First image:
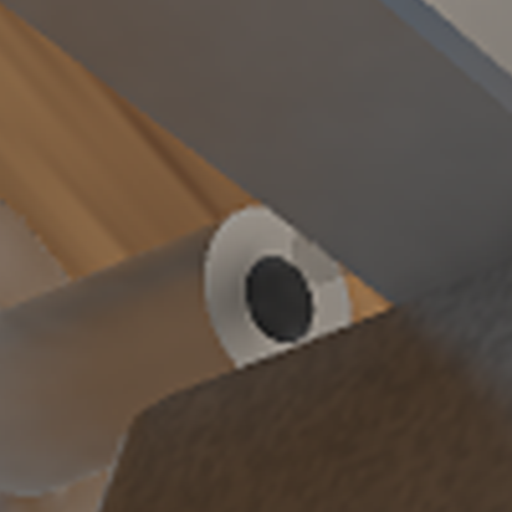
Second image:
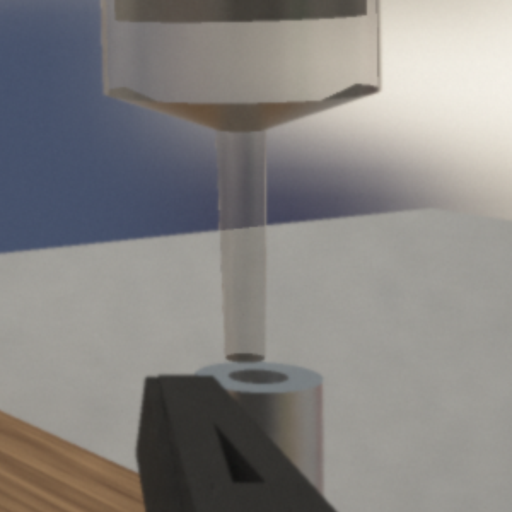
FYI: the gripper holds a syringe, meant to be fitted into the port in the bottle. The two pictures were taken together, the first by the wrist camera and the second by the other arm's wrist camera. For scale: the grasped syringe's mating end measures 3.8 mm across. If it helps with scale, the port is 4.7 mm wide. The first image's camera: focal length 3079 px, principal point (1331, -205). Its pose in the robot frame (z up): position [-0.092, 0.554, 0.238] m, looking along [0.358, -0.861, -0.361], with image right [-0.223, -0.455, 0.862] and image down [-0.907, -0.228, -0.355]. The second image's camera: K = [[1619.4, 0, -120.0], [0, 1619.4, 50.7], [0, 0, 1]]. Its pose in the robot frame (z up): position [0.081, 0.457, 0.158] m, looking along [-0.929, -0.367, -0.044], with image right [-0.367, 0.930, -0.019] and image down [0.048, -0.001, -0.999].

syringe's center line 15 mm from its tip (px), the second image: (241, 165)

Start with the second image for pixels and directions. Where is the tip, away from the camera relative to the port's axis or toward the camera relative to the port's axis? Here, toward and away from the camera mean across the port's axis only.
toward
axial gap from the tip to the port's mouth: 1.9 mm

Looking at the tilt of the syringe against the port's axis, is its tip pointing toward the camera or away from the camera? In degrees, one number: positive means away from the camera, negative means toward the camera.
1

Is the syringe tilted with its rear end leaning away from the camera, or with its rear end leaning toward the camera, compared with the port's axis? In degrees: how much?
toward, 1 deg
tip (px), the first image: (313, 255)
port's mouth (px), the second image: (258, 376)
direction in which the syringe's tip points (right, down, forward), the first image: [-0.86, 0.37, 0.35]
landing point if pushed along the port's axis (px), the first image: (286, 266)
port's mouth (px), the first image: (279, 299)
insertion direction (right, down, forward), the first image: [-0.86, 0.35, 0.36]
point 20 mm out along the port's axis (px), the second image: (256, 122)
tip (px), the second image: (245, 357)
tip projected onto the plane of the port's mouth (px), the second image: (245, 381)
